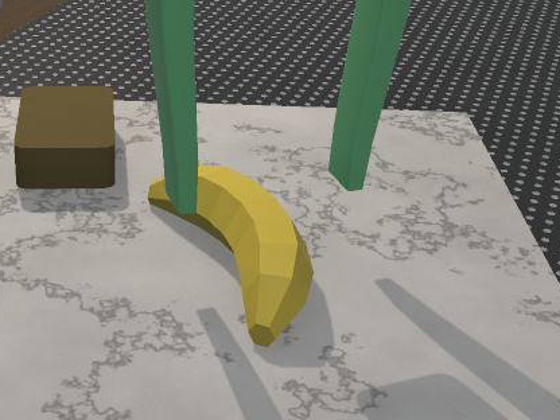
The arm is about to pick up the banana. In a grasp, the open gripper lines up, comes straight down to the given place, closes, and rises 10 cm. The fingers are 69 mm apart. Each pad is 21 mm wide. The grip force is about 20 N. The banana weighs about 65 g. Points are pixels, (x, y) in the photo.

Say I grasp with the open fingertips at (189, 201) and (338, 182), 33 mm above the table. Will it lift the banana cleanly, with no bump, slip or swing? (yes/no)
no
